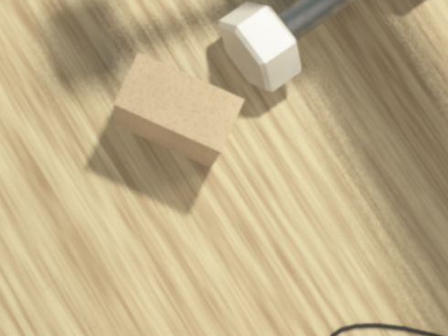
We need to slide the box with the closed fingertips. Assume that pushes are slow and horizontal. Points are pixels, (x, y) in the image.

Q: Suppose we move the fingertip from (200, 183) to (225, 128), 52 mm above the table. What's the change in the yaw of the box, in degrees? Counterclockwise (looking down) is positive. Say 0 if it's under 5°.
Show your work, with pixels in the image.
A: In the image, it goes mostly up.
The center of mass is at (176, 112). Projected to the push's height, it's at (177, 106).
The push's line passes right of the center of mass.
Pushing up, right of the center of mass, turns it counterclockwise.
Answer: 32
